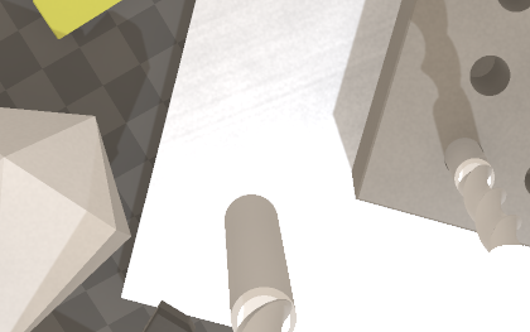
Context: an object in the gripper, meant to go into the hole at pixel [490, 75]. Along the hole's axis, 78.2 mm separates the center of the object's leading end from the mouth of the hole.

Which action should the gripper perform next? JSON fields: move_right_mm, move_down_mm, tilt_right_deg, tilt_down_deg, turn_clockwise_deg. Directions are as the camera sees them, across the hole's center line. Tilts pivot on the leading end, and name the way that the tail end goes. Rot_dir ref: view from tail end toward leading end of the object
{"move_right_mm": 40.8, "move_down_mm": -6.3, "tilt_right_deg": -4, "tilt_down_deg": -1, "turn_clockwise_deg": 0}
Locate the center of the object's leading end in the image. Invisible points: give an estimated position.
(251, 218)
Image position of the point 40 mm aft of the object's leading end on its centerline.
(264, 320)
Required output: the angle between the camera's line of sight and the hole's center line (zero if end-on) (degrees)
11°
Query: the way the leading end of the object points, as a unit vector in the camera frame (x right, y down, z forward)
[-0.11, -0.33, 0.94]
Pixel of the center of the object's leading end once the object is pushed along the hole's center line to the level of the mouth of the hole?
(265, 112)
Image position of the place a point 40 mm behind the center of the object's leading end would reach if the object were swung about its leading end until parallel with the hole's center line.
(238, 312)
